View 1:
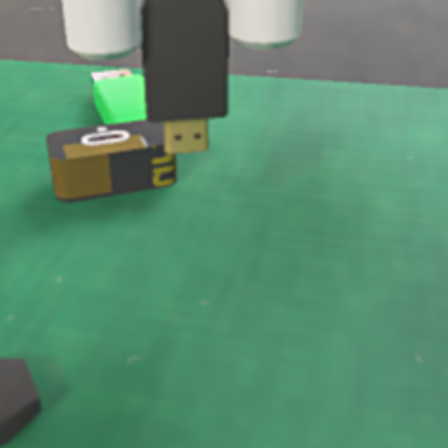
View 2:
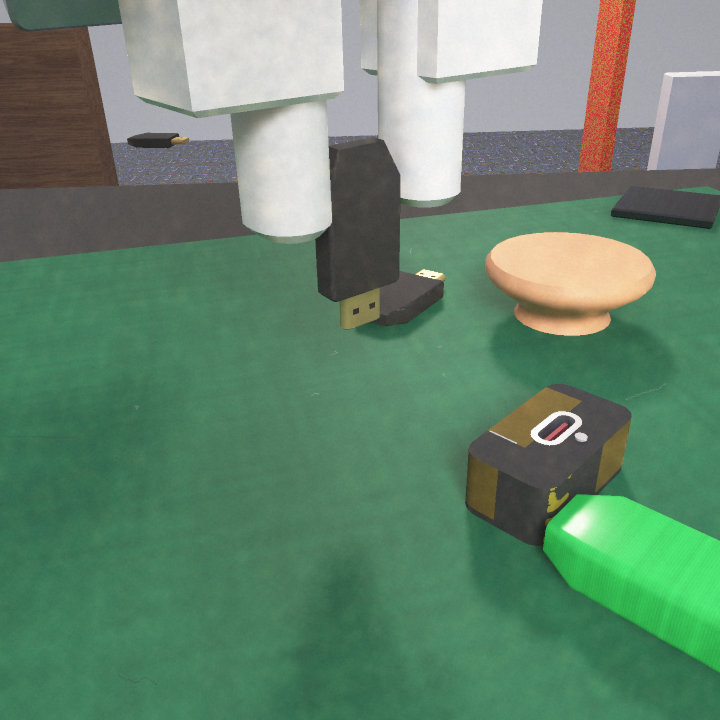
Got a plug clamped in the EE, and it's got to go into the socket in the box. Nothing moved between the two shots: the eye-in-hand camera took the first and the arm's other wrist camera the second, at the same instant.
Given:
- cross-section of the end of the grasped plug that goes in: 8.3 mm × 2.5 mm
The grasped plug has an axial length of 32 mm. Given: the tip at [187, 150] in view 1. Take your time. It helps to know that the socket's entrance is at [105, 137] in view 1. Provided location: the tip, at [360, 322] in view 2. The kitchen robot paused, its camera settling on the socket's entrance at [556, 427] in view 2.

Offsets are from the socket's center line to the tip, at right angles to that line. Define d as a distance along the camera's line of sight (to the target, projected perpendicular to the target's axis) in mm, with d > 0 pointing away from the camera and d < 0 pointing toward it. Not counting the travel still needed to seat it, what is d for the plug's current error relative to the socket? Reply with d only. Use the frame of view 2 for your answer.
13
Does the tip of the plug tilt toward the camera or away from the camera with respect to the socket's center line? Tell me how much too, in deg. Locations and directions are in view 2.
1 degree away
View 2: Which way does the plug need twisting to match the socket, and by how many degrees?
Counterclockwise, 9°
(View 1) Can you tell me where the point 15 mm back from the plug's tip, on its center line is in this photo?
[185, 73]
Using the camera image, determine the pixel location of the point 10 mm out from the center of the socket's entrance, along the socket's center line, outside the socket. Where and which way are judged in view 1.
[101, 98]
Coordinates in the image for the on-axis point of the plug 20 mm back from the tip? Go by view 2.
[358, 216]
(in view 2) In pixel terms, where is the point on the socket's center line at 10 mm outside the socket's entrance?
[563, 376]
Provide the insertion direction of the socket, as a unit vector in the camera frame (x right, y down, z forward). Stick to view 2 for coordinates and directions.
[0.03, 0.87, 0.49]
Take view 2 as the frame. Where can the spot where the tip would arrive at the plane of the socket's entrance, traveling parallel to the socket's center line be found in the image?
[361, 377]
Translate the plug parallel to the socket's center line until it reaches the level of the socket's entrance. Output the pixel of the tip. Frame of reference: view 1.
[188, 204]
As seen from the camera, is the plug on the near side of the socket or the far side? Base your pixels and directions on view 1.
near
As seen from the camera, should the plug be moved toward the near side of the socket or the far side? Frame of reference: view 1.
far
